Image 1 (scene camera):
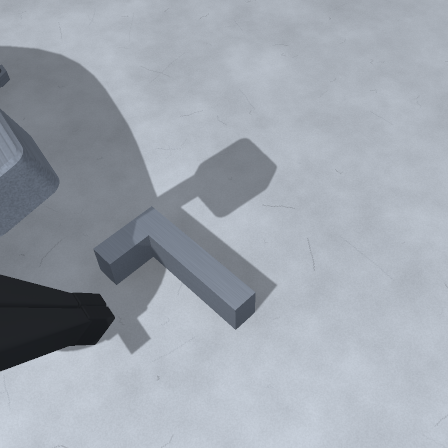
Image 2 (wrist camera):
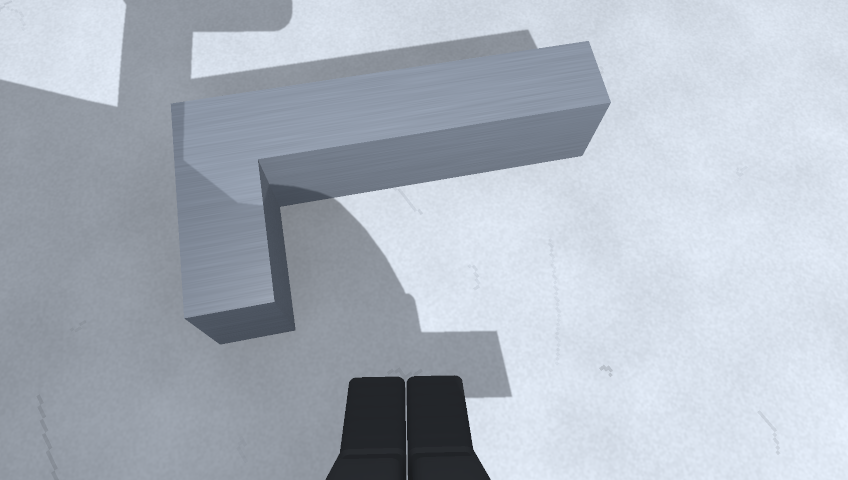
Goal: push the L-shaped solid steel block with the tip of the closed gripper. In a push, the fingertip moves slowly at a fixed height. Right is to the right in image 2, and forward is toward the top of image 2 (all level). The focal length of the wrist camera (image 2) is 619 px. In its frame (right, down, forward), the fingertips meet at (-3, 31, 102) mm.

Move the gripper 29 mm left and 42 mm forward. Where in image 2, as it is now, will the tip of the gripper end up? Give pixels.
(257, 193)

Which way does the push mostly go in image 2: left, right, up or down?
up

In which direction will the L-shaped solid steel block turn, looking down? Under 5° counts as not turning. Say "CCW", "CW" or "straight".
CW

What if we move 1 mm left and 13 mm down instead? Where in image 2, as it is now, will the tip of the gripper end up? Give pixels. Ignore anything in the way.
(400, 432)

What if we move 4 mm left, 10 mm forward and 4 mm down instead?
(383, 366)
